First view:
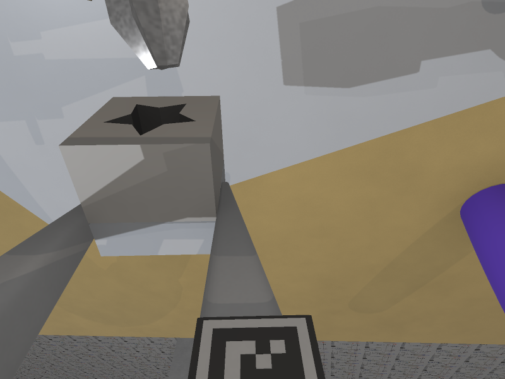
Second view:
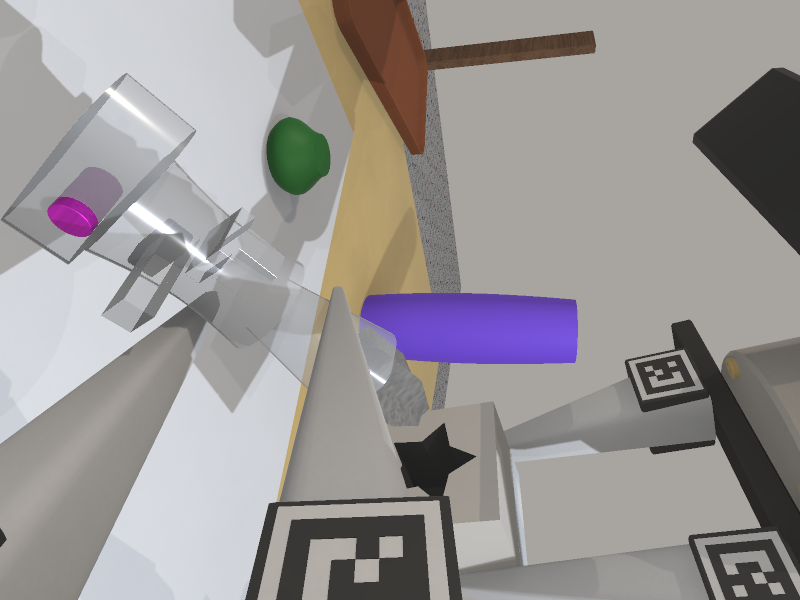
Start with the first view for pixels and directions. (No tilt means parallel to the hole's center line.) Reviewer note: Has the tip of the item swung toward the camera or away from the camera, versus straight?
The tip has swung 21° toward the camera.
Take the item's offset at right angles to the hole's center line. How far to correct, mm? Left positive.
5.2 mm
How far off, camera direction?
2.1 mm too close to the camera.
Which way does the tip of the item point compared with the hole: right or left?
Right
